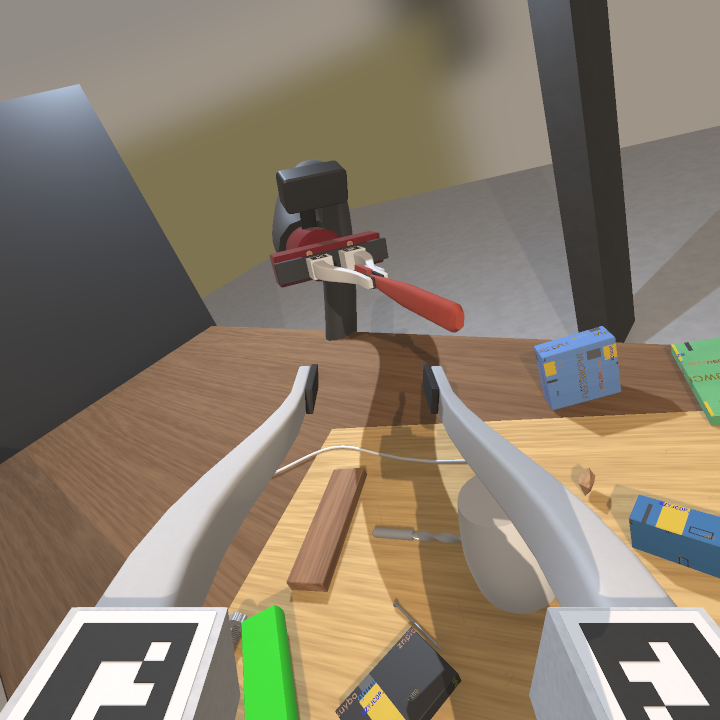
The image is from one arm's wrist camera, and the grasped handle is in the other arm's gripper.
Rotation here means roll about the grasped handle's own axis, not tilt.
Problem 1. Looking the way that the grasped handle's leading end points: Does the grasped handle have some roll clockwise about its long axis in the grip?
No
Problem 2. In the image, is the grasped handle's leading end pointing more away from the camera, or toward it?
Toward
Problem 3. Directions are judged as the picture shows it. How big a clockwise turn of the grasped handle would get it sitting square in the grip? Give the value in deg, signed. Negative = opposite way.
-8.7
